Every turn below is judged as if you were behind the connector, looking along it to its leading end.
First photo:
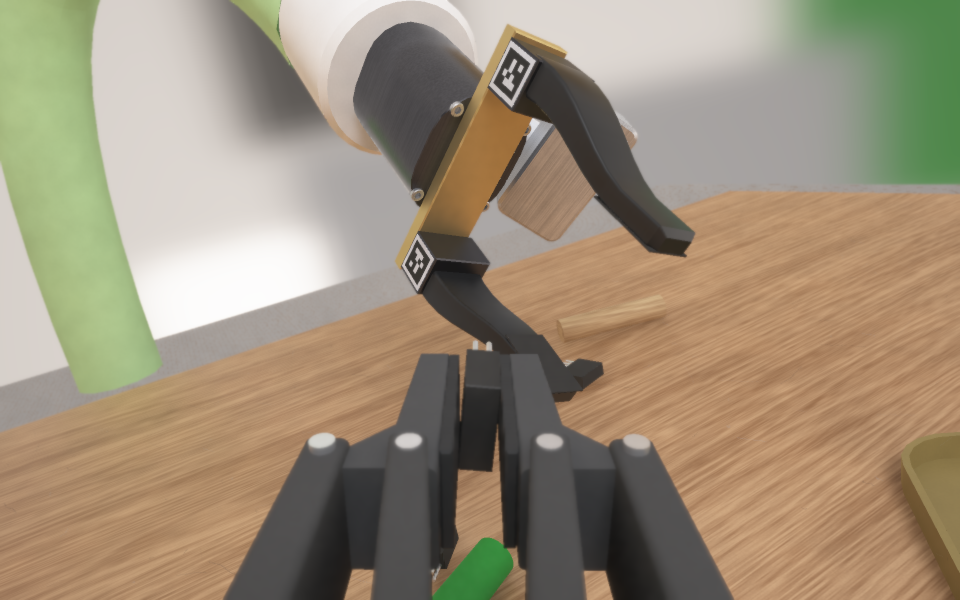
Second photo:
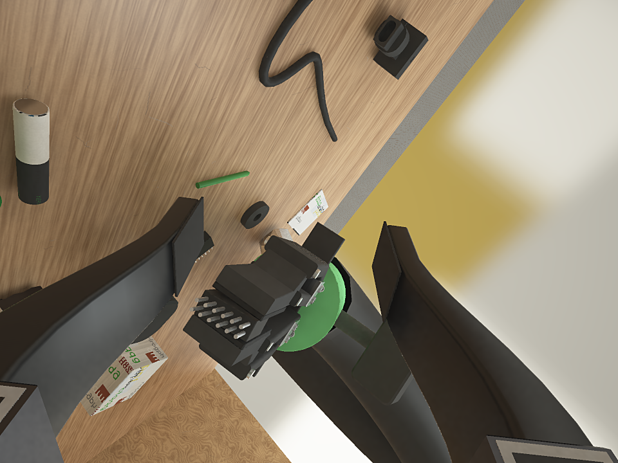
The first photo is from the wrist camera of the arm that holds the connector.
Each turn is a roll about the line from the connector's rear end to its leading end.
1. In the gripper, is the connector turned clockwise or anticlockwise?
Clockwise
